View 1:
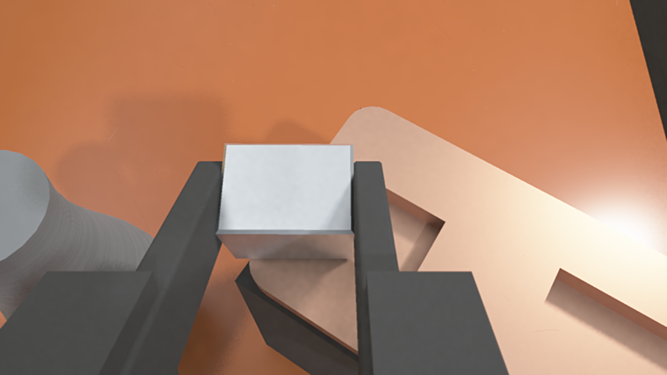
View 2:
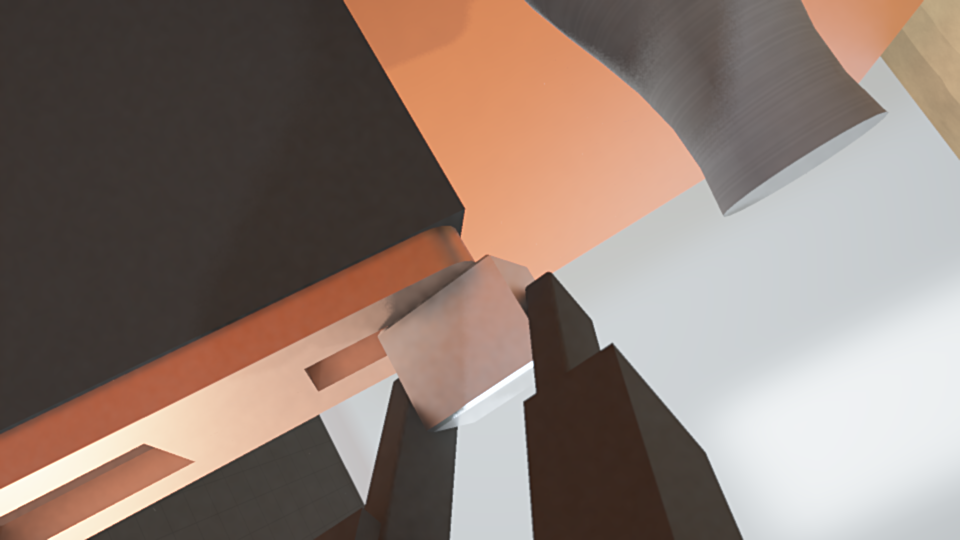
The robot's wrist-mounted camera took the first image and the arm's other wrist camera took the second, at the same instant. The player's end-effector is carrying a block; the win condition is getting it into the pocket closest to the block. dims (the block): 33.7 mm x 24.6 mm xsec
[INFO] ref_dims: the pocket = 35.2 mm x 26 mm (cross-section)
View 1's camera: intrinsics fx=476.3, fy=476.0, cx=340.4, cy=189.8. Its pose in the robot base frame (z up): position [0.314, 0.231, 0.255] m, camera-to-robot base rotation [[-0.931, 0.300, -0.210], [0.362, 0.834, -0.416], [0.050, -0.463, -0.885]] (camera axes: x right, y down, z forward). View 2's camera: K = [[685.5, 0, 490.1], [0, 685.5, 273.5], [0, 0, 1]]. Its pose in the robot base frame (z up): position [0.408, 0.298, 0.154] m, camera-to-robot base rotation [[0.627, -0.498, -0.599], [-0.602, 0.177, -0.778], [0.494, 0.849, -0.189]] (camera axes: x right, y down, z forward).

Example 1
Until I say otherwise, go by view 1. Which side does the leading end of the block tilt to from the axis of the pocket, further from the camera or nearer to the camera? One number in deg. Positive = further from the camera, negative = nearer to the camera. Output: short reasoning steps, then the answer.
If it were straight, the block would be seen about 21° from end-on
It's seen about 19° from end-on
Its back end leans 21 - 19 = 2° nearer to the camera, so its leading end points further from the camera
=> +2
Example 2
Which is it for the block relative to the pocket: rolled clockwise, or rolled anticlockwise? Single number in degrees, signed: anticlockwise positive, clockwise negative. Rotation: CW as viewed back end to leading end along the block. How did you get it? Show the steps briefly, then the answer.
Across its leading end, its midline runs from (242, 219) to (348, 219)
Matched to the pocket, that would run from (252, 193) to (339, 246)
So it's rolled about 32° anticlockwise
=> +32
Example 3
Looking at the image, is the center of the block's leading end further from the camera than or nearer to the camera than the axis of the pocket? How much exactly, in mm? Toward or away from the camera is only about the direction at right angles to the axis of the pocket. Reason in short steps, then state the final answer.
View 1: leading end at (295, 219), pocket at (374, 226)
View 2: leading end at (453, 297), pocket at (376, 347)
Let g be the gap along the axis, d the offset away from view 1's camera, and s the offset to the right in view 1
s ≈ -24.0 mm
In view 1 it looks -3.1 mm out along the axis: 0.34 g + 0.91 d + 0.23 s = -3.1
In view 2 it looks -1.8 mm out along the axis: 0.97 g + 0.22 d + 0.12 s = -1.8
Solving: g = 0.6 mm, d = 2.5 mm
=> further, 2.5 mm
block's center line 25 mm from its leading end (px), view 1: (287, 188)
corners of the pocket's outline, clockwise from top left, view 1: (347, 166), (445, 221), (404, 294), (302, 231)
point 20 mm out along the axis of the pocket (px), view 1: (380, 201)
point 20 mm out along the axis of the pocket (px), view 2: (413, 417)
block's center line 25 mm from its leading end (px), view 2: (504, 385)
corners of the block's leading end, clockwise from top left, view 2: (380, 331), (486, 254), (521, 265), (426, 333)
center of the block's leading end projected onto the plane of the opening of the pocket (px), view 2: (452, 295)
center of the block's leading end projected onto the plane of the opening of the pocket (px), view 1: (295, 220)
